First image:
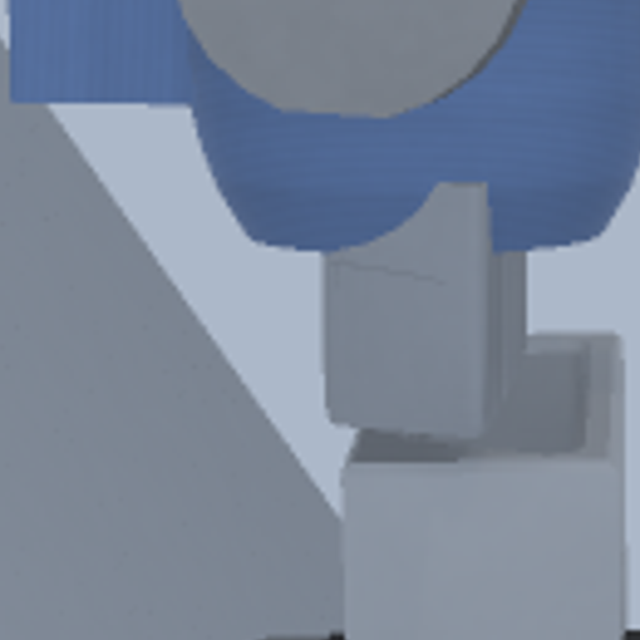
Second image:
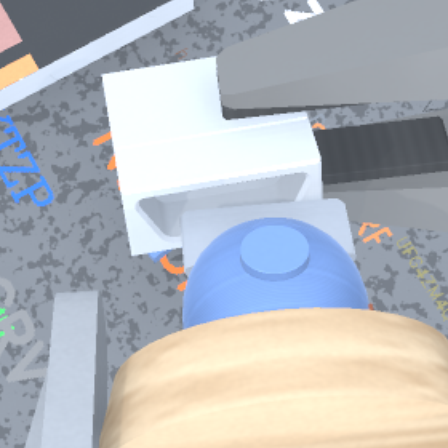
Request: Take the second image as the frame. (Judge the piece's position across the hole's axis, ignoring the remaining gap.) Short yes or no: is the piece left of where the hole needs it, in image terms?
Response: No
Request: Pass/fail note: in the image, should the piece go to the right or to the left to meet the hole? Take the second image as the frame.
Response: To the left
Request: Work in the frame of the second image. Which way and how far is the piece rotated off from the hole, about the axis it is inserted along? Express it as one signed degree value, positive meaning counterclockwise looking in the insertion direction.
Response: -2°
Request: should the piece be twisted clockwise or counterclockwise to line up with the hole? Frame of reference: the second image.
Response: counterclockwise
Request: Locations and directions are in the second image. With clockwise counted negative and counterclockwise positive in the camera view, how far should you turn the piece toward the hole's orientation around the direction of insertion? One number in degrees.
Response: +2°
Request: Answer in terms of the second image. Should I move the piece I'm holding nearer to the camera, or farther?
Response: I should move it nearer.
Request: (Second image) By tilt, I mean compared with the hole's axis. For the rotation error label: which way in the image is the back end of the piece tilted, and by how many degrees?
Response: Left, 4°
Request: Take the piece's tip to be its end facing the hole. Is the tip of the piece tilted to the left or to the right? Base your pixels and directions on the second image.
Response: The tip is tilted to the right.
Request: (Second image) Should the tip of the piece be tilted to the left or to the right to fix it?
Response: The tip should be tilted to the left.
